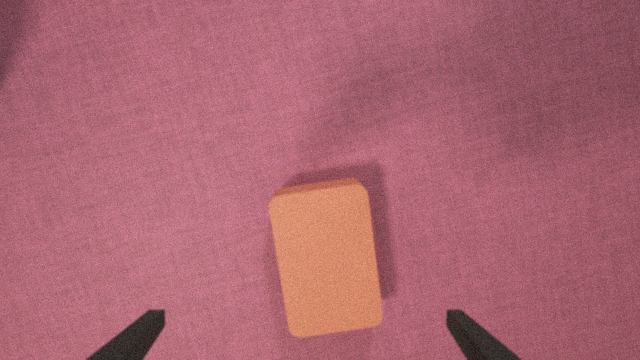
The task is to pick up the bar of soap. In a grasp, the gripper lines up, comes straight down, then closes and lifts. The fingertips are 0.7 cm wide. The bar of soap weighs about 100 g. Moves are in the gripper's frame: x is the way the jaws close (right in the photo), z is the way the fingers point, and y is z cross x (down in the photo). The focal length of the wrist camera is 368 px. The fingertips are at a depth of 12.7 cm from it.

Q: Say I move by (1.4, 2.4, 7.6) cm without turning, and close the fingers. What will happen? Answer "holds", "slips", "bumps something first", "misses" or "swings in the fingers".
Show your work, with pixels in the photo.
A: Open fingertips: (244, 285) and (418, 286)
Their height above the table: 3.7 cm
Way in: clear.
Between the pads: nothing. They close 1.1 cm short of it.
Answer: misses

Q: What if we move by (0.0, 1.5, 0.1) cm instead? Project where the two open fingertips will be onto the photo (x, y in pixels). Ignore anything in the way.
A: (168, 353) and (442, 352)

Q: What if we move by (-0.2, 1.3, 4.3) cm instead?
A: (197, 294) and (406, 295)
